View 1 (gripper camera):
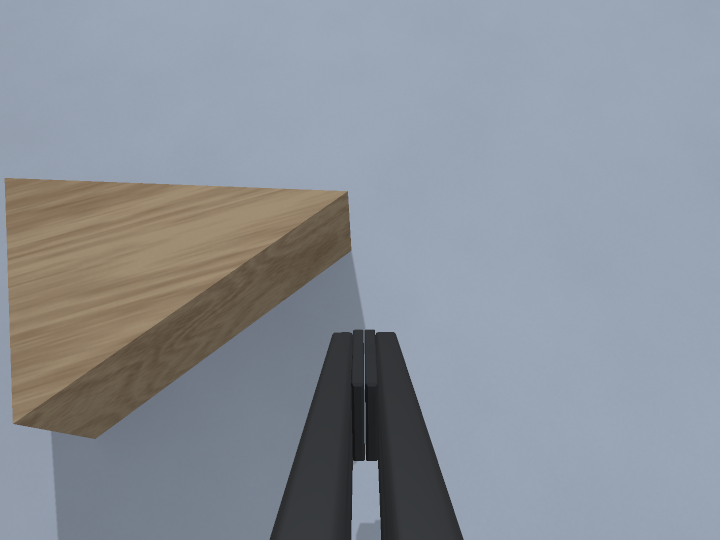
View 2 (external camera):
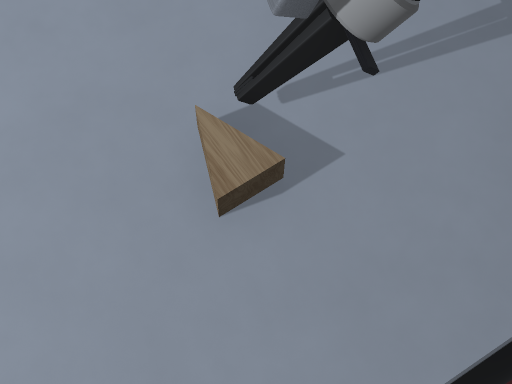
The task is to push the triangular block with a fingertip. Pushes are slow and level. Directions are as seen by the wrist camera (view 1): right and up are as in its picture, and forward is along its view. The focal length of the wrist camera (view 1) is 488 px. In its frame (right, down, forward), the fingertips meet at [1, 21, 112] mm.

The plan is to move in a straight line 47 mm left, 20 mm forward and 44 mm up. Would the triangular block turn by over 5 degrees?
Yes.

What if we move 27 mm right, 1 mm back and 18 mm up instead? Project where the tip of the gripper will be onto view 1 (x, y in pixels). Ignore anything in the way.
[484, 286]
